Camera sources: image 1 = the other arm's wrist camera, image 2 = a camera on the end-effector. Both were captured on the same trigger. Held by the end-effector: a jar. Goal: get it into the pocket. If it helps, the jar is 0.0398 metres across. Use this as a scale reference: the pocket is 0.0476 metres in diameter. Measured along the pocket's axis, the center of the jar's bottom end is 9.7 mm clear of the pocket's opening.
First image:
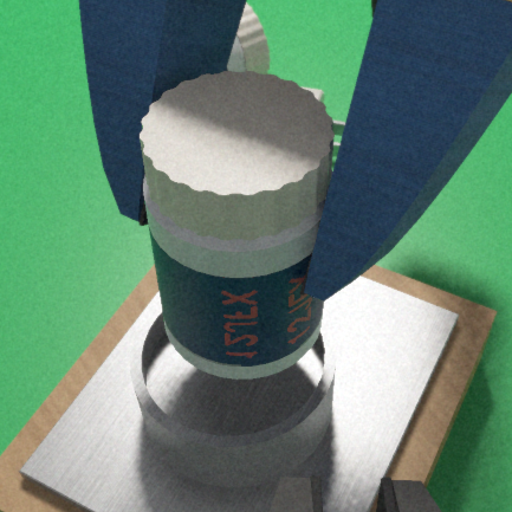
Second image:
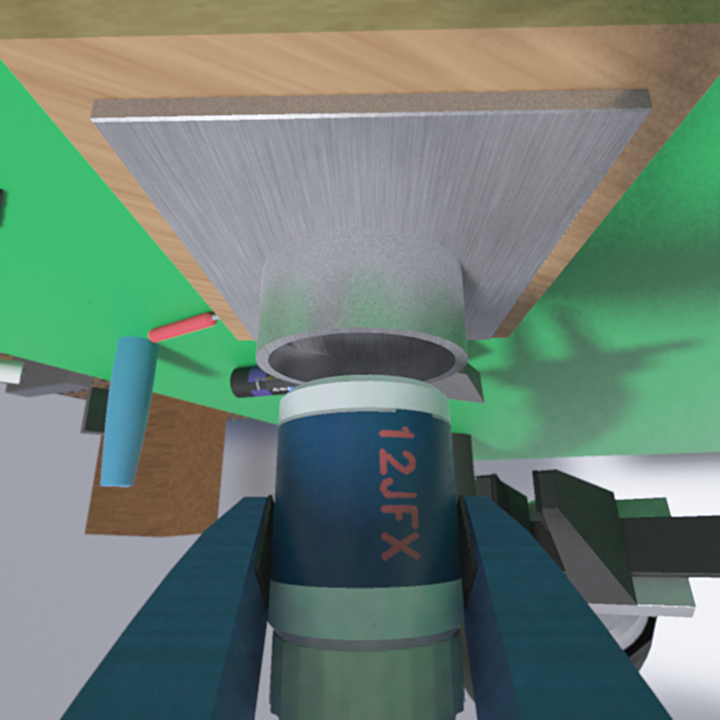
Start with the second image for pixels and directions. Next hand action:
Swing the jar's tail end 2.4 degrees away from the camera, pivoting on its leading end. Shift the jar 5.3 mm away from the camera. Then push it straight in.
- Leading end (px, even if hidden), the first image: [243, 316]
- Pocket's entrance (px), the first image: [233, 352]
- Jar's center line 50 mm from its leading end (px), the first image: [238, 168]
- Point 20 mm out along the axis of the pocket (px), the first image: [228, 306]
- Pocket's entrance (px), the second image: [361, 365]
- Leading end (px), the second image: [364, 397]
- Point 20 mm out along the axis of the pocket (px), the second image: [361, 443]
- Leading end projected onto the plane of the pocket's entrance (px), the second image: [364, 359]
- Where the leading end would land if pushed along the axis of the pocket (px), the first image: [245, 338]

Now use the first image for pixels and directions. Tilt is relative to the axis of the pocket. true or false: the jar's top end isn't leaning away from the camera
false
